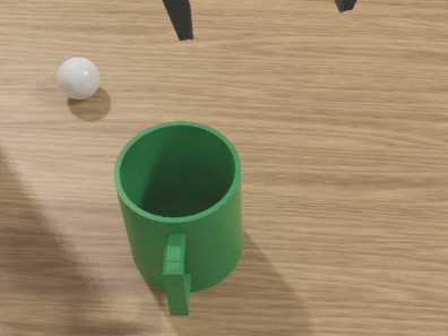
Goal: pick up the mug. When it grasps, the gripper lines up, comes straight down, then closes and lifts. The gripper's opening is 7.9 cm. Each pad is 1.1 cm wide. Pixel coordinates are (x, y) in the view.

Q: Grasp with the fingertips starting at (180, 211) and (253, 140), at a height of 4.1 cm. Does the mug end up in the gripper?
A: Yes.
